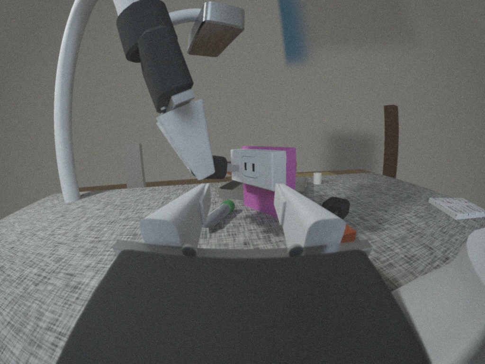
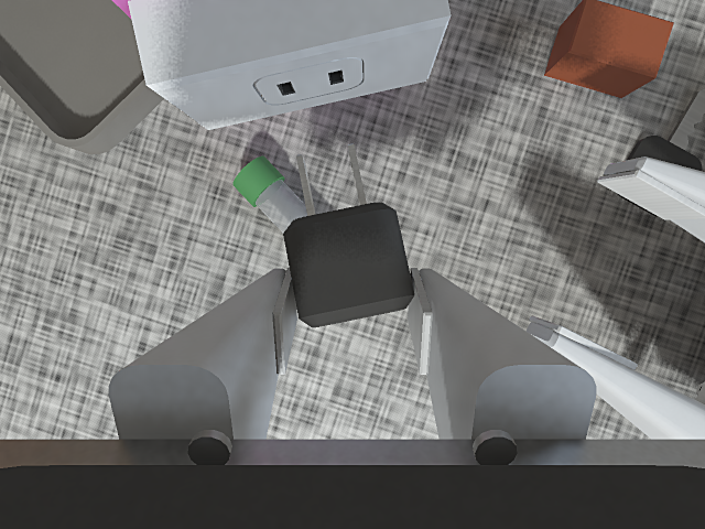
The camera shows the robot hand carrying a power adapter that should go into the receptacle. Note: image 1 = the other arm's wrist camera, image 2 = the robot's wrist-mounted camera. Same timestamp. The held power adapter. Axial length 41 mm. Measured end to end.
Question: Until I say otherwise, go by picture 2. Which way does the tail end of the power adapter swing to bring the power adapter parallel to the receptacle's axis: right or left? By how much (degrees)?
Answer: 0.4° right
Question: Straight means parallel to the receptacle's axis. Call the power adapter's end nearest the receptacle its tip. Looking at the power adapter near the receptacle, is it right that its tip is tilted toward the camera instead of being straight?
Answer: No
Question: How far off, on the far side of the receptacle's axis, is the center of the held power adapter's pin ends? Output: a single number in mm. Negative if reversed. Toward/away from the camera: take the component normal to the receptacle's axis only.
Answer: -1.6
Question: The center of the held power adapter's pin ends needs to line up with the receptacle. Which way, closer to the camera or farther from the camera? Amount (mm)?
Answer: 1.6 mm farther
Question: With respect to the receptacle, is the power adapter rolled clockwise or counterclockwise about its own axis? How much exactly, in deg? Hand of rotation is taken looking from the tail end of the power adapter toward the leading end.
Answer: 1.9° clockwise
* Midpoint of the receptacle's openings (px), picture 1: (249, 166)
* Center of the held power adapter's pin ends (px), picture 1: (235, 167)
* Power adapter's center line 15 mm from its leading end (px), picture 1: (221, 167)
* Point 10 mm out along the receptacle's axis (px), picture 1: (241, 168)
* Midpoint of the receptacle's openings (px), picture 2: (311, 83)
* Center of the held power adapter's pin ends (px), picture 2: (325, 153)
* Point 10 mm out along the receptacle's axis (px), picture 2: (319, 123)
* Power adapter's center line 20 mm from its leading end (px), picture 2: (341, 231)
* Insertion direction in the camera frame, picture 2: [-0.21, -0.98, -0.03]
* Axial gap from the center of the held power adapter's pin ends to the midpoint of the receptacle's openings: 18.1 mm
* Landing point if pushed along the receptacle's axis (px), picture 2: (310, 81)
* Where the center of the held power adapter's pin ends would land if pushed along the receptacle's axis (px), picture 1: (249, 165)
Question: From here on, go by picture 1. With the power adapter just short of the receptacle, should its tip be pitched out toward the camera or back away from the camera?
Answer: Out toward the camera
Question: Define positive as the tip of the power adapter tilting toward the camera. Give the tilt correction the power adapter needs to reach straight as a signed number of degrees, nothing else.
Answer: 1.8
